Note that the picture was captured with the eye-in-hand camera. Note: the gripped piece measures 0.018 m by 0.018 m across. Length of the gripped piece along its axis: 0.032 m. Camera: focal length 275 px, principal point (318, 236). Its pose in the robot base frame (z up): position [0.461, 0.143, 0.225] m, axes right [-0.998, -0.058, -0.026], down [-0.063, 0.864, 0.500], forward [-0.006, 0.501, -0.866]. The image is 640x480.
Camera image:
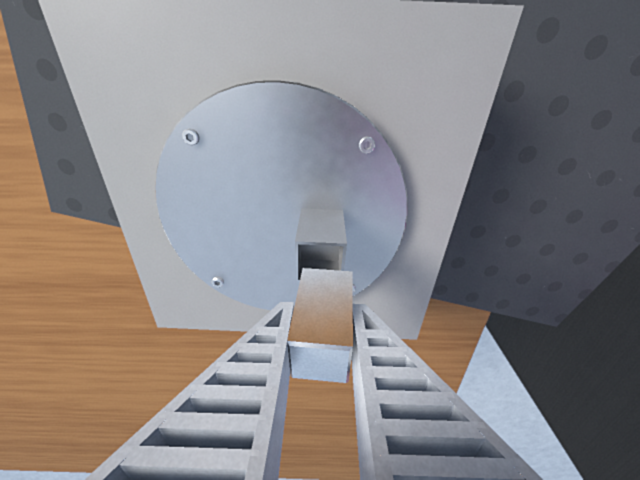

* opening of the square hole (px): (319, 263)
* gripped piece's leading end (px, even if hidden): (327, 286)
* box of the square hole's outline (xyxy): [298, 244, 343, 281]
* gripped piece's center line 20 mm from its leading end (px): (322, 330)
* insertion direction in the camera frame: [0.03, -0.50, 0.87]
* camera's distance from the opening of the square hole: 11.6 cm
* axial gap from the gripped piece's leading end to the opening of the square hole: 12.7 mm
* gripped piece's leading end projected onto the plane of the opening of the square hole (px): (327, 266)
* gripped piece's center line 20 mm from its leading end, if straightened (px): (327, 327)

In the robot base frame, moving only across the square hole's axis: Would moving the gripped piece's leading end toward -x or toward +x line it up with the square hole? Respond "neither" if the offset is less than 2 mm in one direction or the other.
+x

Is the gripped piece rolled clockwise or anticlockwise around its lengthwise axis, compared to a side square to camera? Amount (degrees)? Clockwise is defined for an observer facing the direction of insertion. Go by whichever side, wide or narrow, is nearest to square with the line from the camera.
3° anticlockwise

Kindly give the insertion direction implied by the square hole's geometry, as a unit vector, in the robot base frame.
[0.00, 0.00, -1.00]

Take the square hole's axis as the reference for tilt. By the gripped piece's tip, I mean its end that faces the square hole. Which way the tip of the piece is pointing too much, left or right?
It points too much to the right.

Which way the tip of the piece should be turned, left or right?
It should be turned to the left.

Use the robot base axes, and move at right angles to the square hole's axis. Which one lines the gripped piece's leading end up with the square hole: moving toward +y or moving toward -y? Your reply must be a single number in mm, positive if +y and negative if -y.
-1.1

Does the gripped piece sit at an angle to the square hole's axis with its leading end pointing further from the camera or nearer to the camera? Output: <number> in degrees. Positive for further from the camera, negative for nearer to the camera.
-4

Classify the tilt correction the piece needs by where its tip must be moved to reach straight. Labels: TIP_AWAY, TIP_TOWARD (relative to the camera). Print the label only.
TIP_AWAY

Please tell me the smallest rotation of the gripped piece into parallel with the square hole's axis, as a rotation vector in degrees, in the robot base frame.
[5, -4, 0]
